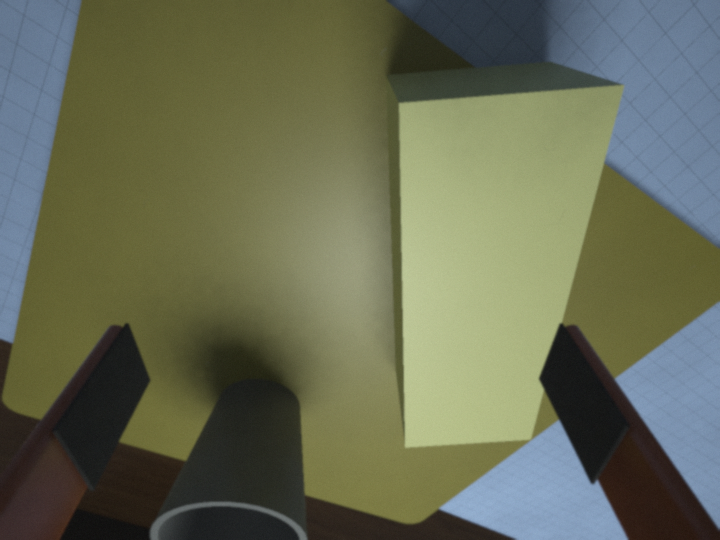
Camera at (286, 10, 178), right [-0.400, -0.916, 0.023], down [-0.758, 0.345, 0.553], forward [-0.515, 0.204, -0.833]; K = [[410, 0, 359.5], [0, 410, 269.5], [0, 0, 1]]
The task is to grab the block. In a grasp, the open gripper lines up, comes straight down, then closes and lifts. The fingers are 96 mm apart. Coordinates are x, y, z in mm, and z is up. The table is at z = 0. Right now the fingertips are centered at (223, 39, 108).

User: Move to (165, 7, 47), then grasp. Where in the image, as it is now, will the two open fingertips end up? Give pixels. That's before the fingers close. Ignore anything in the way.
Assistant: (360, 314) and (589, 314)

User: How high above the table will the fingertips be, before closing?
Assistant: 47 mm

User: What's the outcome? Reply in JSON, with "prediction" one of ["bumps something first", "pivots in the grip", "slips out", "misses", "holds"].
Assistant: {"prediction": "holds"}
